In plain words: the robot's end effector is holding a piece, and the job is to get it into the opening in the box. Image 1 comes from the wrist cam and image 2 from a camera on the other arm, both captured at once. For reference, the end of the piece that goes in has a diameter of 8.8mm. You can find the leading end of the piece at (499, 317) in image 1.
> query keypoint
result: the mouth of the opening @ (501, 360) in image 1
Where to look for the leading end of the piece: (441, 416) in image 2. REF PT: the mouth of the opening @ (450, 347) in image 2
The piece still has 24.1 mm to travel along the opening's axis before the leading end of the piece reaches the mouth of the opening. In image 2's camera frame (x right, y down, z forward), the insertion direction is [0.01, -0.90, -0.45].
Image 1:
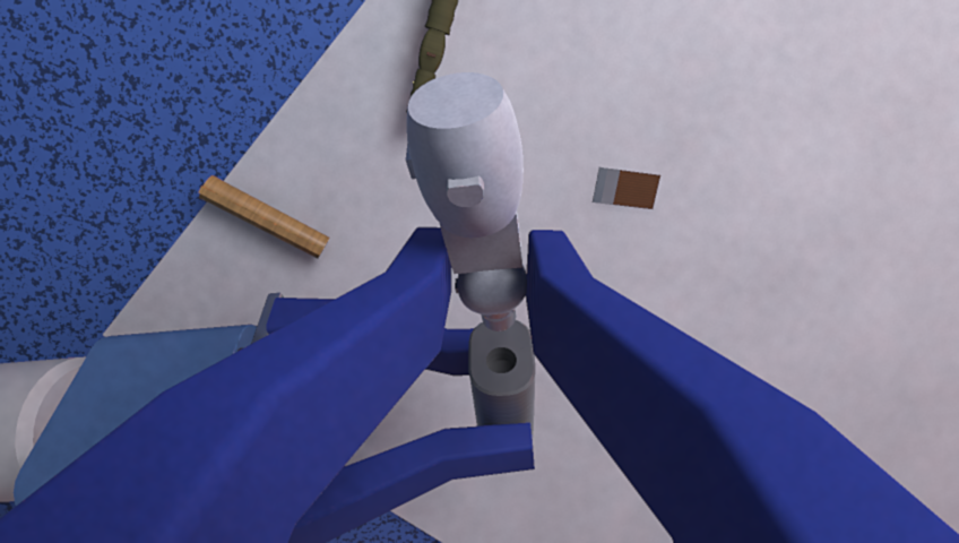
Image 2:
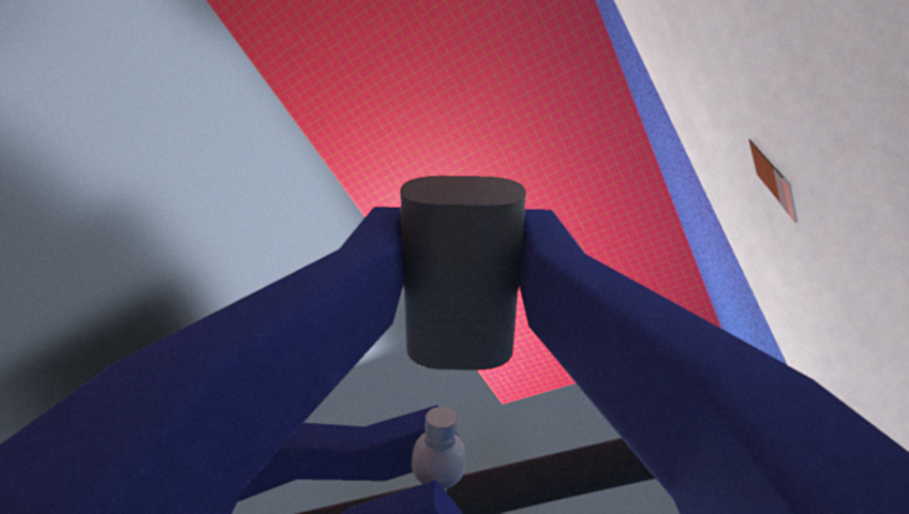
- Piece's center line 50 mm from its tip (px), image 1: (468, 166)
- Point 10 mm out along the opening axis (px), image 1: (500, 340)
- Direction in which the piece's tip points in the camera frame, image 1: [0.14, 0.63, 0.77]
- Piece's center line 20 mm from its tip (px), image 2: (438, 471)
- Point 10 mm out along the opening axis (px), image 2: (450, 377)
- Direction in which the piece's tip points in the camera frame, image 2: [0.06, -0.93, -0.37]
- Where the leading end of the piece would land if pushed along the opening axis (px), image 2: (441, 346)
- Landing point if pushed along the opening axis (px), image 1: (502, 367)
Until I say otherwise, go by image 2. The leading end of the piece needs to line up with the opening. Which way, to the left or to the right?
Right
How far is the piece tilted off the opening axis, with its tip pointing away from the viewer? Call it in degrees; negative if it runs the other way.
+4.5
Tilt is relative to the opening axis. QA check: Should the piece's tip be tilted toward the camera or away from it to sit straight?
The tip should be tilted 4.5° toward the camera.
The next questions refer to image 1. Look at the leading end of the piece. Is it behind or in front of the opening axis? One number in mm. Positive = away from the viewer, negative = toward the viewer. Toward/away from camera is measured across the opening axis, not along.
-2.4
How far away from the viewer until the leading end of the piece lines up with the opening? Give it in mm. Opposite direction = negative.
+2.4
